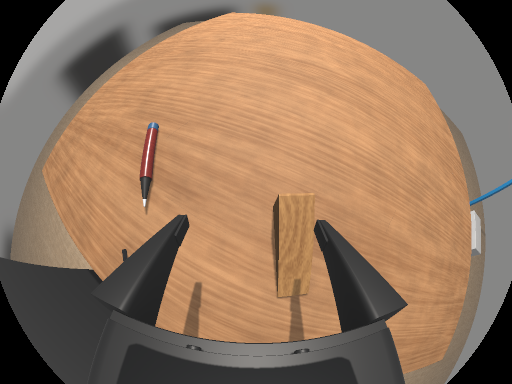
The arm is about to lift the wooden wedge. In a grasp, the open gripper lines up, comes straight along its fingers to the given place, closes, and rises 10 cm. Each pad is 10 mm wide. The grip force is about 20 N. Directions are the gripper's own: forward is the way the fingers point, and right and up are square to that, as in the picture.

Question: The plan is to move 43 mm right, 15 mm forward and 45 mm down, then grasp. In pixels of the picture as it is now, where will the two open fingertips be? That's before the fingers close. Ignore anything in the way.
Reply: [248, 250] and [338, 248]

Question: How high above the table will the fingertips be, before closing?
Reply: 20 mm

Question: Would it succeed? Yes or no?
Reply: Yes
